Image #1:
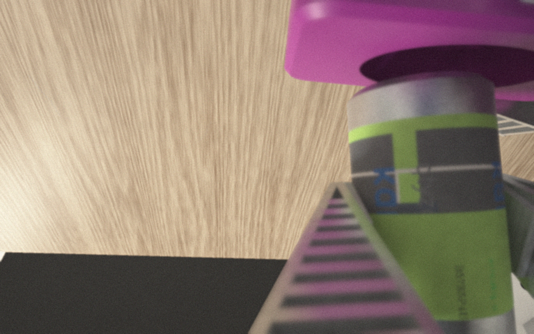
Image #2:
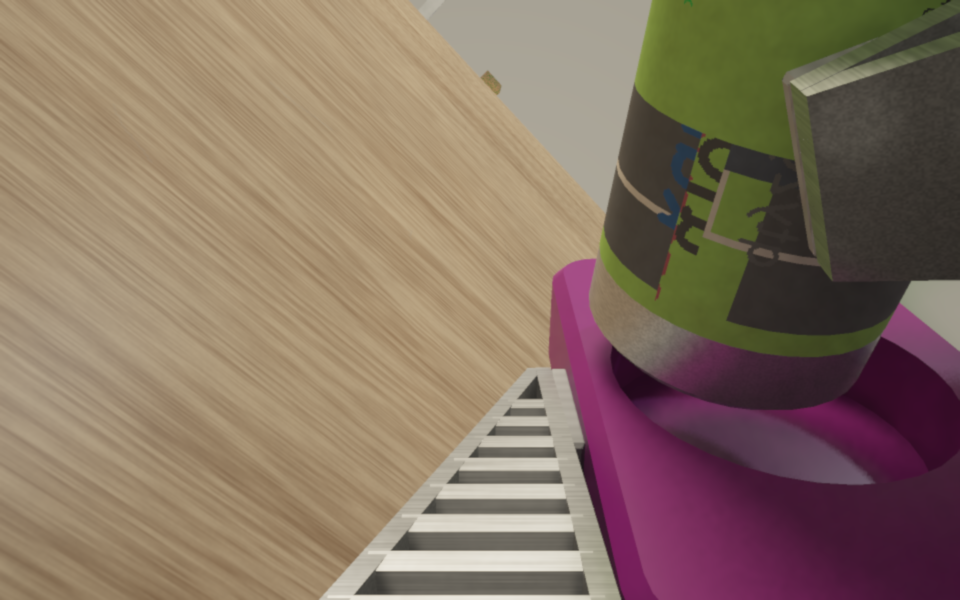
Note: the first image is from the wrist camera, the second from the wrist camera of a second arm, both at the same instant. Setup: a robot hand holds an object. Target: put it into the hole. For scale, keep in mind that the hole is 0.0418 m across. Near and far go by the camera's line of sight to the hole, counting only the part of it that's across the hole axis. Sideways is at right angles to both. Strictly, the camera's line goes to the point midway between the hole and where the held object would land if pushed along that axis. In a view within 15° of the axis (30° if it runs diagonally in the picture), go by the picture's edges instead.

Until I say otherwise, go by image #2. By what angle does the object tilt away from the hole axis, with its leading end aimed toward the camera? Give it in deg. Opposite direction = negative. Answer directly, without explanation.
-6

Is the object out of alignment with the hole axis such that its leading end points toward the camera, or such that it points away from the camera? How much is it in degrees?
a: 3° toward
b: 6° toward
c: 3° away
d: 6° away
d

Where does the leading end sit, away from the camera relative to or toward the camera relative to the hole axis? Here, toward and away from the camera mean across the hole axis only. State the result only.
Away

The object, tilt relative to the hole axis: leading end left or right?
Left

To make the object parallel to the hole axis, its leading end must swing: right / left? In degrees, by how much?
8° right

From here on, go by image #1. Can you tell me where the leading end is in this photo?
(414, 90)

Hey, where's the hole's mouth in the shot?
(448, 72)

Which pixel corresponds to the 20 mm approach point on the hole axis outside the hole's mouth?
(439, 155)

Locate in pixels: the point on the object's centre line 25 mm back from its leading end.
(422, 187)

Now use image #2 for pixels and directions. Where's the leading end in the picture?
(715, 328)

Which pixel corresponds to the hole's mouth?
(774, 372)

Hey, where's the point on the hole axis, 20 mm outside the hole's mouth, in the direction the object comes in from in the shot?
(809, 225)

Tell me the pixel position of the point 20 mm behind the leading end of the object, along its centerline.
(765, 192)

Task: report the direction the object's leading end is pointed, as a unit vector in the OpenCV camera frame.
[-0.08, 0.81, 0.58]

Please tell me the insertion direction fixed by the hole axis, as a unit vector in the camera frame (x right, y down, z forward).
[0.00, 0.89, 0.45]

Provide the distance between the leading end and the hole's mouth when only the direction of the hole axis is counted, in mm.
4

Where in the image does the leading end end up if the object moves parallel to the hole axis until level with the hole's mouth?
(711, 351)

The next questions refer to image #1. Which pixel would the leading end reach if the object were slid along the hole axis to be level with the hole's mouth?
(416, 76)

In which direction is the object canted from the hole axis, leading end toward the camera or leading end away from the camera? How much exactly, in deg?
1° away

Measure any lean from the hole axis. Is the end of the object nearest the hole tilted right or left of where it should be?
left

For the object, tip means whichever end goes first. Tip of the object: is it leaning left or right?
Left.
